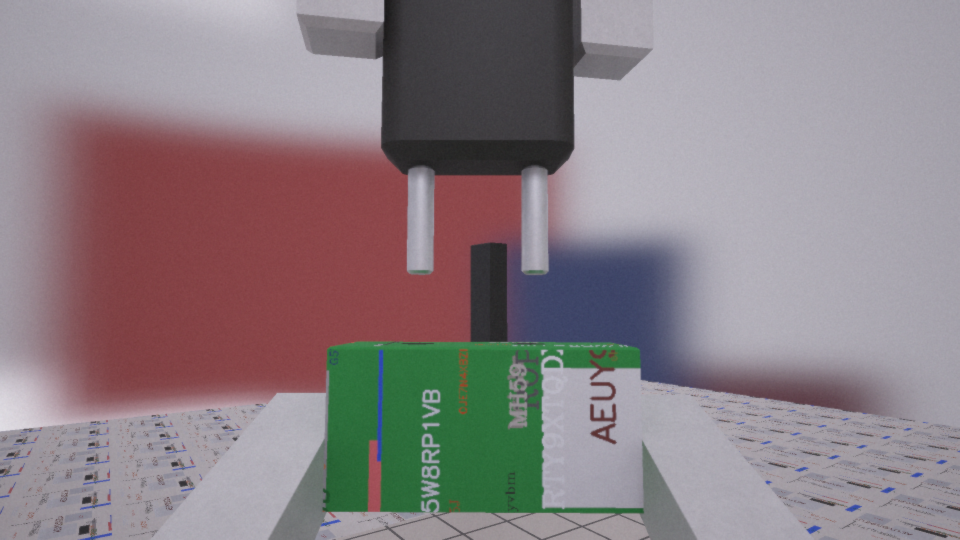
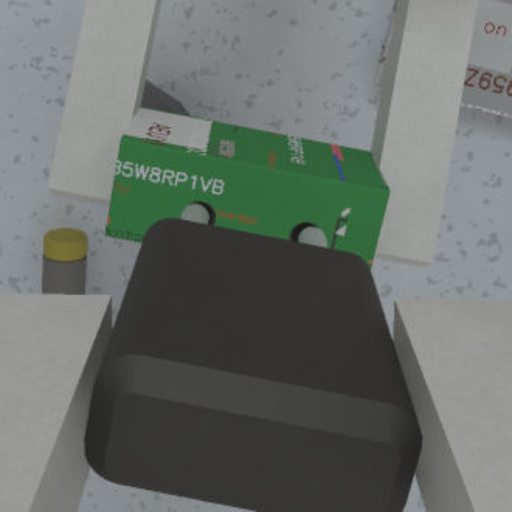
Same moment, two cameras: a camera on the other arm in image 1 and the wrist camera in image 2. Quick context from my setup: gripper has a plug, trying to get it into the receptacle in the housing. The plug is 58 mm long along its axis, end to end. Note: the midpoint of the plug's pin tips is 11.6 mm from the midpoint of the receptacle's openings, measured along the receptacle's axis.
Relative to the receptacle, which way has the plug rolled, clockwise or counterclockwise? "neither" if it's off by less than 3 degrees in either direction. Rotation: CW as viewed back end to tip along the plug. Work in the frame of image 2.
neither
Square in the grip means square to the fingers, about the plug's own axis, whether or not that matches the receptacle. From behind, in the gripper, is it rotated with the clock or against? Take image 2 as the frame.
with
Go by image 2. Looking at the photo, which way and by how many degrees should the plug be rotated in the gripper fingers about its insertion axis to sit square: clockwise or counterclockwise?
counterclockwise, 11°
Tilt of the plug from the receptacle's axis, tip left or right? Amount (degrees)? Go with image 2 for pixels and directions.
0 degrees
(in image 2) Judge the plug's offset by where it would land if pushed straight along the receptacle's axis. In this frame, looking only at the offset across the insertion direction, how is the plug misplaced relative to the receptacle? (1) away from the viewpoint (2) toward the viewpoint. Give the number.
2
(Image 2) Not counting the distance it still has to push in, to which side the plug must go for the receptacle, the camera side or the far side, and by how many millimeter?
To the far side, 4.7 mm.
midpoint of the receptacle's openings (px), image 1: (473, 343)
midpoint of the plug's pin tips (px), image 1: (477, 274)
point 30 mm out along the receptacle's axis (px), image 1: (473, 172)
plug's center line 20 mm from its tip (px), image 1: (477, 155)
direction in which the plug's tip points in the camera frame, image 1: [0.00, 1.00, -0.09]
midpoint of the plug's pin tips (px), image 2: (253, 227)
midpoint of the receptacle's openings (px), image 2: (252, 227)
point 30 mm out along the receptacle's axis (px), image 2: (251, 307)
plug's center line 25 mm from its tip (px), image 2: (252, 298)
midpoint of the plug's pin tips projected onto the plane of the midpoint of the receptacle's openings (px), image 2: (253, 202)
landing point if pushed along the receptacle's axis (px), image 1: (477, 345)
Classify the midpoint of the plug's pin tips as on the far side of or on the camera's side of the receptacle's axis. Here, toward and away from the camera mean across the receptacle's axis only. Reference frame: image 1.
camera's side
